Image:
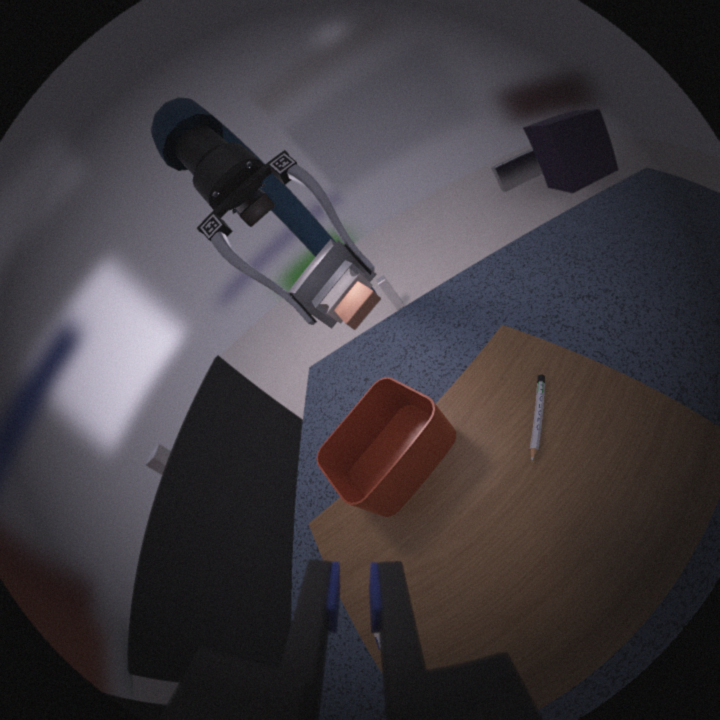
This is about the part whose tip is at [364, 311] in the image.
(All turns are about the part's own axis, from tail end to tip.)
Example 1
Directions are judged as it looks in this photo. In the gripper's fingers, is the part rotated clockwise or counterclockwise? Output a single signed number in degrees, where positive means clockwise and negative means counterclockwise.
-10
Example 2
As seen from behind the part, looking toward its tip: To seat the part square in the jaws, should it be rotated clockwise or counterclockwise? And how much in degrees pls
Counterclockwise, 10°
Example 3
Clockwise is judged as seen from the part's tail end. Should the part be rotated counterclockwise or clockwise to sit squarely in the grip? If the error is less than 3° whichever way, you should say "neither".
Counterclockwise
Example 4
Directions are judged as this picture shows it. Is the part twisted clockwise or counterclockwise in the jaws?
Counterclockwise
